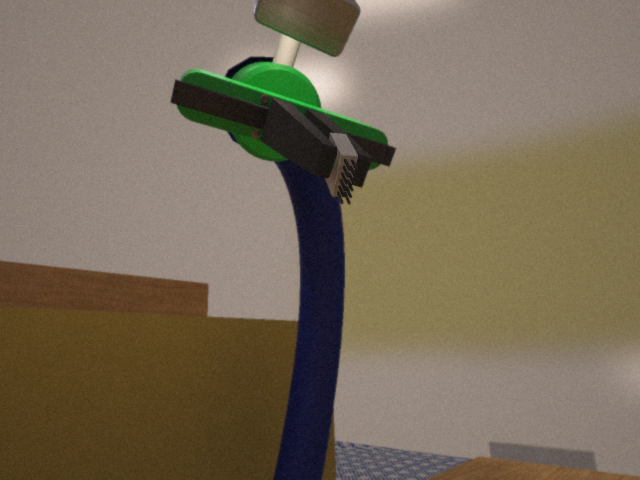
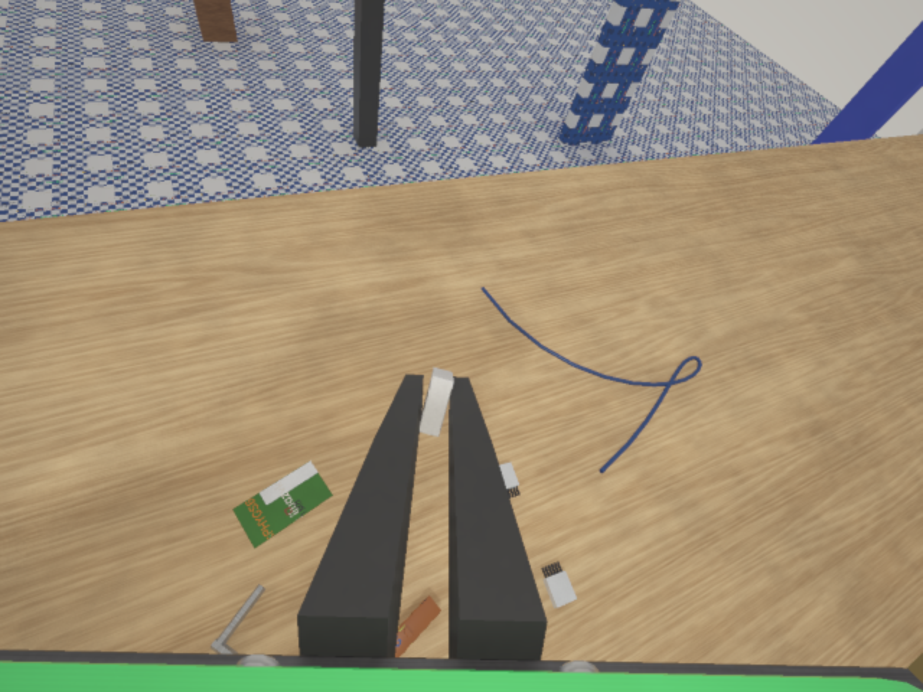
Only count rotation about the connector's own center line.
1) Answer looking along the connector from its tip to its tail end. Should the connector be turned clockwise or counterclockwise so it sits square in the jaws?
Clockwise
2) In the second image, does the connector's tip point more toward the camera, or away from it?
Away
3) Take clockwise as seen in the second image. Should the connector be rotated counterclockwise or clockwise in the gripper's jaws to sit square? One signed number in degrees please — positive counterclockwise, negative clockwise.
12
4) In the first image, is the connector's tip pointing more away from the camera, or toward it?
Toward
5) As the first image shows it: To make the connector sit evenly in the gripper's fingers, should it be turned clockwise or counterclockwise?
Clockwise
